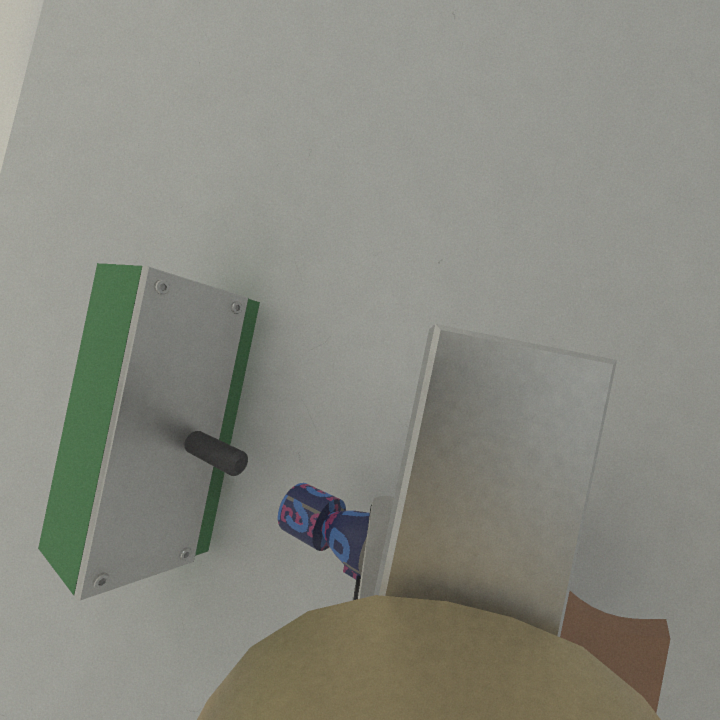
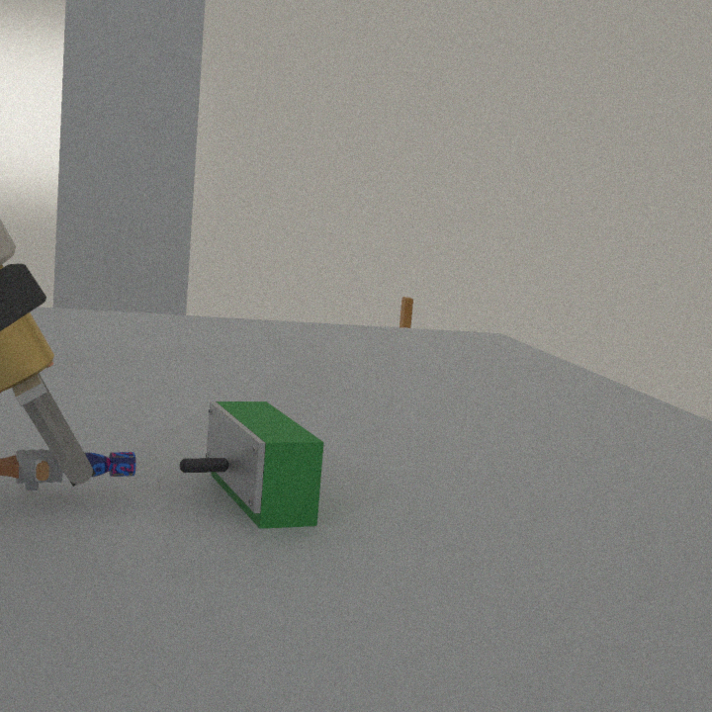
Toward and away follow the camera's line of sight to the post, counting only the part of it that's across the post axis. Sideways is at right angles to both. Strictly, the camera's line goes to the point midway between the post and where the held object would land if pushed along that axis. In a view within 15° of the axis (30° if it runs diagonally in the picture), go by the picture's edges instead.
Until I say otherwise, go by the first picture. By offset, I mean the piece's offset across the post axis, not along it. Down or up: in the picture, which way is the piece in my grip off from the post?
down
